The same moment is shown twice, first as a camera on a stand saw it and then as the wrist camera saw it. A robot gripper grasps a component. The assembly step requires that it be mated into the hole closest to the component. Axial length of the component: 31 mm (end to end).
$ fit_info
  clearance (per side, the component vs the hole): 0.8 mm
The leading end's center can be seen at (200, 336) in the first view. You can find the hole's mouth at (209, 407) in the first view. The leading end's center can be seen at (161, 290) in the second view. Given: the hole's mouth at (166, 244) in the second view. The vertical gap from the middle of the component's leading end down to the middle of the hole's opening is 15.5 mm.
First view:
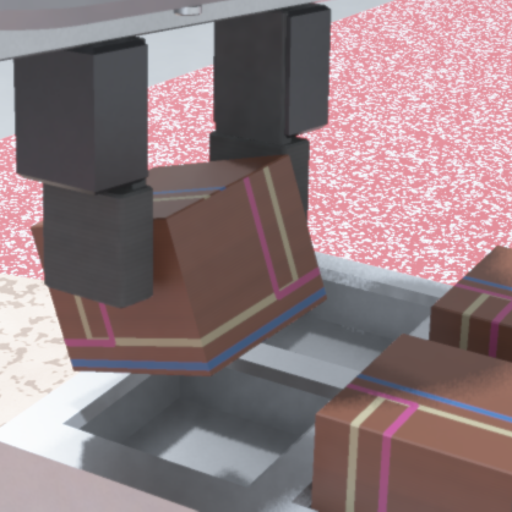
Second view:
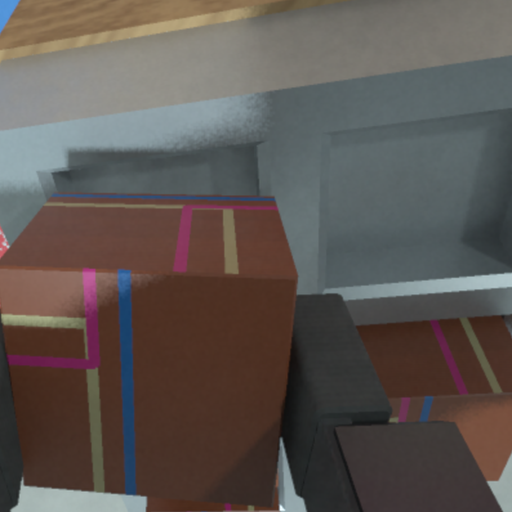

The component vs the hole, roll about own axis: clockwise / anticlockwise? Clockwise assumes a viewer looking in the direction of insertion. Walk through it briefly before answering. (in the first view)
Across its leading end, its midline runs from (139, 374) to (257, 300)
Matched to the hole, that would run from (149, 374) to (247, 301)
So it's rolled about 8° clockwise
=> Clockwise
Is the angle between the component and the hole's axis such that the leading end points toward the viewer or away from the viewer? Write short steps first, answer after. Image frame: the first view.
If it were straight, the component would be seen about 63° from end-on
It's seen about 73° from end-on
Its rear end leans 73 - 63 = 10° away from the viewer, so its leading end points toward the viewer
=> Toward
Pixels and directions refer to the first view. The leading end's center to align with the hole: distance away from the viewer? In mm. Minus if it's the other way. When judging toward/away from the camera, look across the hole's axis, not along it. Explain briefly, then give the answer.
The first view: leading end at (200, 336), hole at (209, 407)
The second view: leading end at (161, 290), hole at (166, 244)
Let g be the gap along the axis, d the offset away from the first view's camera, and s the offset to the right in the first view
s ≈ -2.0 mm
In the first view it looks 14.0 mm out along the axis: 0.87 g + 0.5 d = 14.0
In the second view it looks 8.6 mm out along the axis: 0.66 g - 0.5 d + 0.57 s = 8.6
Solving: g = 15.5 mm, d = 1.0 mm
=> -1.0
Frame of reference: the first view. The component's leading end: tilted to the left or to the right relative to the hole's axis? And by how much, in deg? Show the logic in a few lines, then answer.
Leading end at (200, 336)
30 mm back along its center line: (160, 194)
If it were straight, that would be at (203, 196)
The difference has a component of 42.7 px to the left
At about 5.16 px/mm, that's 42.7 / 5.16 = 8.3 mm
Its rear end leans asin(8.3 / 30) = 16° that way, so its leading end points to the right
=> Right, 16°
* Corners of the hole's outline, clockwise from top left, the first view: (75, 422), (179, 345), (338, 392), (245, 479)
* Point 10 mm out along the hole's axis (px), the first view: (210, 363)
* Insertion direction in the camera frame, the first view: [-0.02, 0.94, 0.35]
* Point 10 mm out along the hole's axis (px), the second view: (165, 278)
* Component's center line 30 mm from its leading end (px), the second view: (143, 391)
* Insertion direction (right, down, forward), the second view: [0.07, -0.68, 0.73]
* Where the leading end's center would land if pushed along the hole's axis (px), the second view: (163, 235)
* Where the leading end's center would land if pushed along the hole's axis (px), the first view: (199, 404)
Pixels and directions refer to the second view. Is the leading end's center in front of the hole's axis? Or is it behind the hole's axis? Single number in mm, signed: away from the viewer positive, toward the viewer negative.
-2.2
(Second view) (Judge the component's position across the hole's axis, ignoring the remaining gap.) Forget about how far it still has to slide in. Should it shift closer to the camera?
No
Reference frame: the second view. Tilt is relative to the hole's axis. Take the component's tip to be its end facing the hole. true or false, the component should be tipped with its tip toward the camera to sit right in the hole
true
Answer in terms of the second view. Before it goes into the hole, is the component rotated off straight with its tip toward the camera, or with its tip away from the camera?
It's rotated with its tip away from the camera.
